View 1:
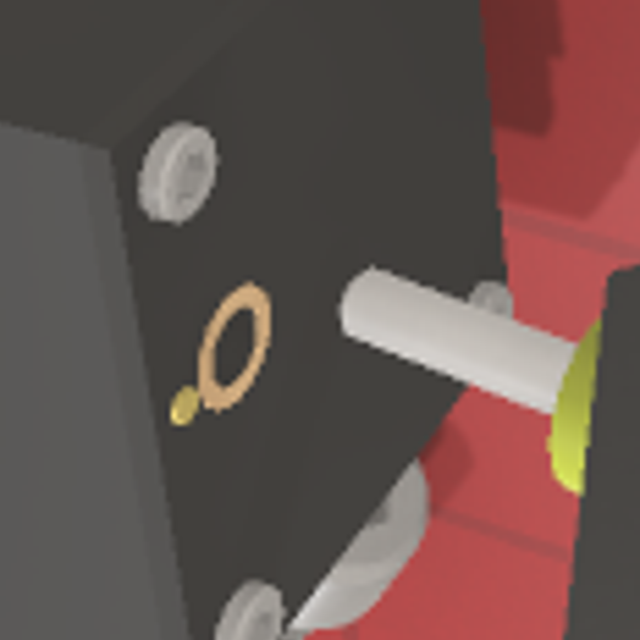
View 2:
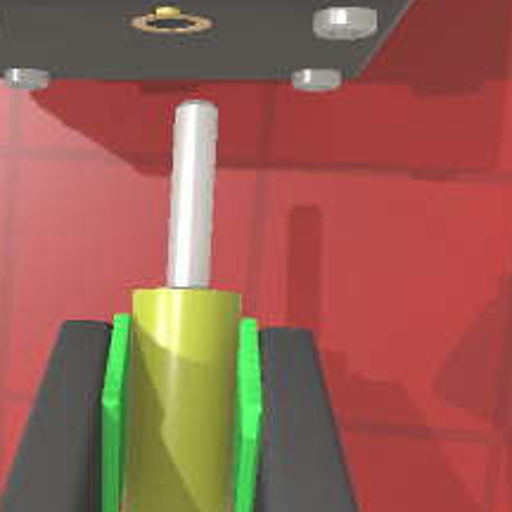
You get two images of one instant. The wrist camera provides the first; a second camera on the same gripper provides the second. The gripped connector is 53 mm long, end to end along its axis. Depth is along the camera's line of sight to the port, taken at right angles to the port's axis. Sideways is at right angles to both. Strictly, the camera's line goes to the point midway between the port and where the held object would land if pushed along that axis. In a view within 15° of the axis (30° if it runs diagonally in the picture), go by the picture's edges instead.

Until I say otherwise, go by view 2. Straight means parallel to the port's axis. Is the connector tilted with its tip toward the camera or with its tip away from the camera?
It's tilted 7° with its tip away from the camera.
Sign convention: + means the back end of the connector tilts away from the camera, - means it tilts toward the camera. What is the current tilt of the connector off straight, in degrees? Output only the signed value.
-7
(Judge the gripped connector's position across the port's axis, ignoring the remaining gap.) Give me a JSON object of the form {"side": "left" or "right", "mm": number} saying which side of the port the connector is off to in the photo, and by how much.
{"side": "right", "mm": 2.7}
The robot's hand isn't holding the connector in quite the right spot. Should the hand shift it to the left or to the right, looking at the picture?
It should shift it to the left.
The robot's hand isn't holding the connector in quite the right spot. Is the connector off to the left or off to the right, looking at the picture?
It's off to the right.
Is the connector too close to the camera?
No.
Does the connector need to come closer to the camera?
Yes.
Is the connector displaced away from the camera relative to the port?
Yes
